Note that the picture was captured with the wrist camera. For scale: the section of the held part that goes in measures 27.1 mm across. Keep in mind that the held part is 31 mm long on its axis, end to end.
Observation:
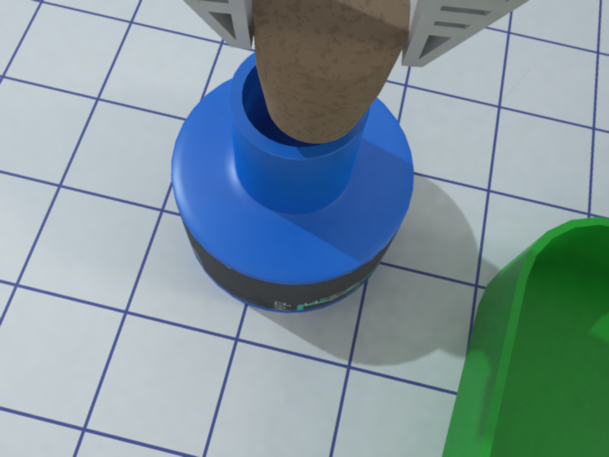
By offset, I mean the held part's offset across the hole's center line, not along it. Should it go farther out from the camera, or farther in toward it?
Farther out from the camera, 5.0 mm.
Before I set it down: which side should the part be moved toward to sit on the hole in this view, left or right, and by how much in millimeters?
Left, 3.5 millimeters
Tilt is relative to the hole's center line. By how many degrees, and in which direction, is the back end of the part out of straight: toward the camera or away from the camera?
4°, toward the camera
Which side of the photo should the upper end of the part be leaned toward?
The left.
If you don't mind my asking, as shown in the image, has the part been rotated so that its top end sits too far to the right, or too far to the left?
Its top end sits 2° too far to the right.
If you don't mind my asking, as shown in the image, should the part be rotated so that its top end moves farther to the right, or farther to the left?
Its top end should move 2° farther to the left.
